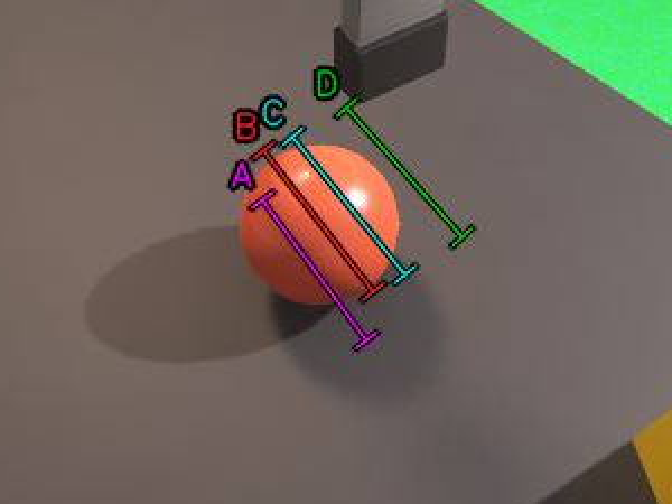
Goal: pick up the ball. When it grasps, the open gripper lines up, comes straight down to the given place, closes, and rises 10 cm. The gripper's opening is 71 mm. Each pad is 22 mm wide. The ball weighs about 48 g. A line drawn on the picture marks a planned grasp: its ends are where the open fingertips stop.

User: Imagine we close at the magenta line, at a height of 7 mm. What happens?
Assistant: It's held firmly, and lifts cleanly.
